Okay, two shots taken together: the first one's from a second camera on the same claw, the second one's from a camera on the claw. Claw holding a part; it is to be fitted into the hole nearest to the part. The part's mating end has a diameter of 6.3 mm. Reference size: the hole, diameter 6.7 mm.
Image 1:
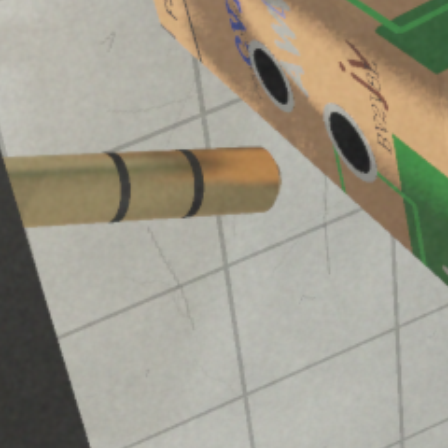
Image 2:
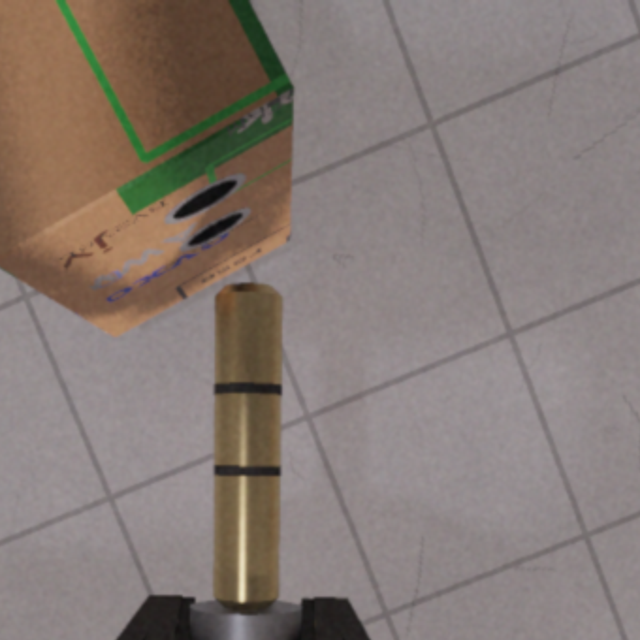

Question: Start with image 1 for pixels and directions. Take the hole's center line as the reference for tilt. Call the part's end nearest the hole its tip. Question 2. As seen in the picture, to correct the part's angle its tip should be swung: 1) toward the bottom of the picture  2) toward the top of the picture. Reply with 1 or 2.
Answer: 2

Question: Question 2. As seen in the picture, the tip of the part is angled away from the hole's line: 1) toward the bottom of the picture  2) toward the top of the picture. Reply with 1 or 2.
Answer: 1

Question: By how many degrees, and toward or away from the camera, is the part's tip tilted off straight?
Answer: 21 degrees, away from the camera.

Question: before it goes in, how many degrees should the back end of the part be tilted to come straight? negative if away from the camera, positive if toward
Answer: -21°

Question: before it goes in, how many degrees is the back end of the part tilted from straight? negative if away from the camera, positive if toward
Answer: +21°
